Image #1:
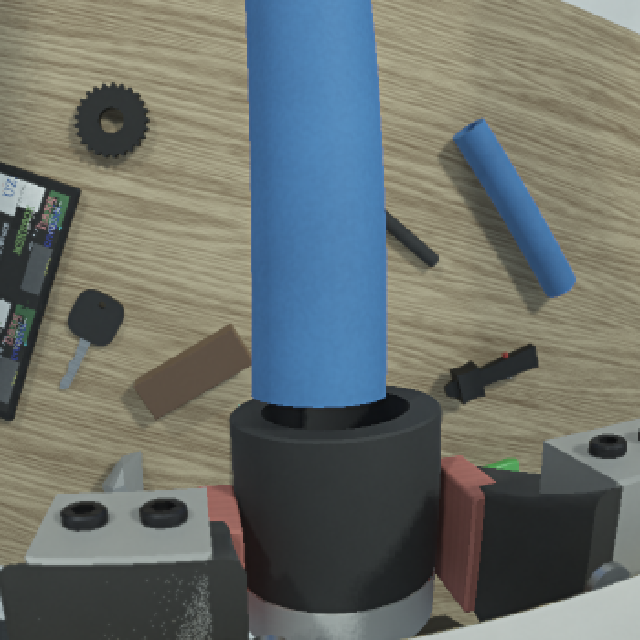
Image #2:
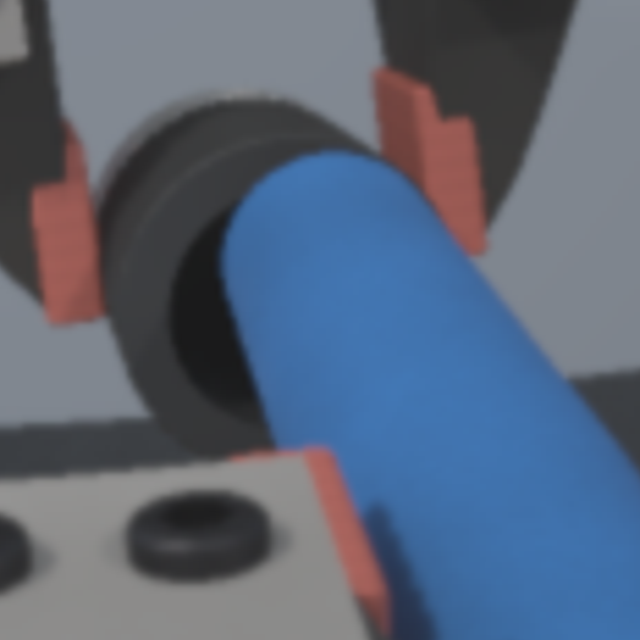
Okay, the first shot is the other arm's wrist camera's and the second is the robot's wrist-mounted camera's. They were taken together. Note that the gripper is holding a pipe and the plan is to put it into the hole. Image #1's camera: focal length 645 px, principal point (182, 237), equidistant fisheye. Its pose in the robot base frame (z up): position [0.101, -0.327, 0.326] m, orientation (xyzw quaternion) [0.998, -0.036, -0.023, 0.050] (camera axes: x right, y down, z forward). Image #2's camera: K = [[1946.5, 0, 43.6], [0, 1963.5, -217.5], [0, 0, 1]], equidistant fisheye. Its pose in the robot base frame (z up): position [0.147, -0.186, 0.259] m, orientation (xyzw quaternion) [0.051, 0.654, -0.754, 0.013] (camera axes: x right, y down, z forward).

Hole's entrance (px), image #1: (335, 407)
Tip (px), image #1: (318, 394)
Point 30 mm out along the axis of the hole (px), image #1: (325, 213)
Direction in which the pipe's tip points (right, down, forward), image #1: [0.00, 1.00, -0.07]
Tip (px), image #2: (331, 259)
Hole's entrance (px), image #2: (292, 309)
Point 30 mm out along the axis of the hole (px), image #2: (360, 396)
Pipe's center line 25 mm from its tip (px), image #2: (376, 344)
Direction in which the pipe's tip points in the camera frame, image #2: [0.00, -0.03, 1.00]
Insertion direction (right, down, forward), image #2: [-0.05, 0.03, 1.00]
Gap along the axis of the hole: 3.8 mm
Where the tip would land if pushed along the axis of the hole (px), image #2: (323, 251)
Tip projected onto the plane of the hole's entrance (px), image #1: (319, 418)

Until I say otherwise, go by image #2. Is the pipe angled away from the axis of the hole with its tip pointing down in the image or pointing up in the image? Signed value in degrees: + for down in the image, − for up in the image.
-4

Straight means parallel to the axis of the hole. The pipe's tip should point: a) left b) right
a

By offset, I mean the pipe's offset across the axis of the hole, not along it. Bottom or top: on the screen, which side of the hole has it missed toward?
top

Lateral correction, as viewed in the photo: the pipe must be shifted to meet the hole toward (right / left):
Left

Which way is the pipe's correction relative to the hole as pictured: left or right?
Left

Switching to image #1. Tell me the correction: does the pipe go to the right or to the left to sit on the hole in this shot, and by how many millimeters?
To the right, 2.5 millimeters

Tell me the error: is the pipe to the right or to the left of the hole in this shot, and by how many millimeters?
To the left, 2.5 millimeters
